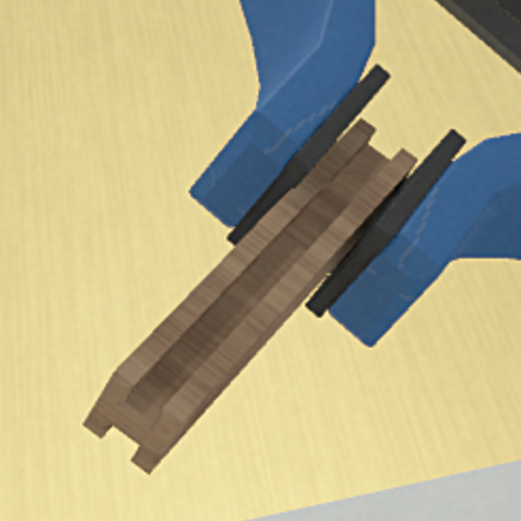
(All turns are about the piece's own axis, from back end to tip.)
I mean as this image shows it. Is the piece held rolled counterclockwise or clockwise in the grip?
Counterclockwise

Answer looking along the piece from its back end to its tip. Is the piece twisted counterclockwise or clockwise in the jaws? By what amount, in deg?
Clockwise, 7 deg

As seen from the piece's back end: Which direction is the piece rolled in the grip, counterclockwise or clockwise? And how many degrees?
Clockwise, 7 deg
